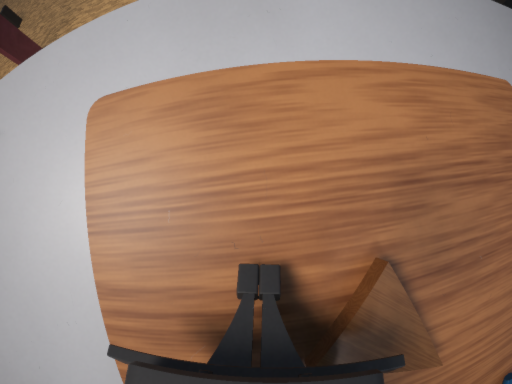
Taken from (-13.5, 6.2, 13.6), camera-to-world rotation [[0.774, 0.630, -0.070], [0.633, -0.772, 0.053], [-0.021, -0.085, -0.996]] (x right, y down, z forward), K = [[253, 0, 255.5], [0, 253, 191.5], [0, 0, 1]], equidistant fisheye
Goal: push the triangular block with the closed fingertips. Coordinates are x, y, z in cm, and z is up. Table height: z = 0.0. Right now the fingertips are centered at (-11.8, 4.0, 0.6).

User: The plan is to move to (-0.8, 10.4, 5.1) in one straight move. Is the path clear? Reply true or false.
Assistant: true
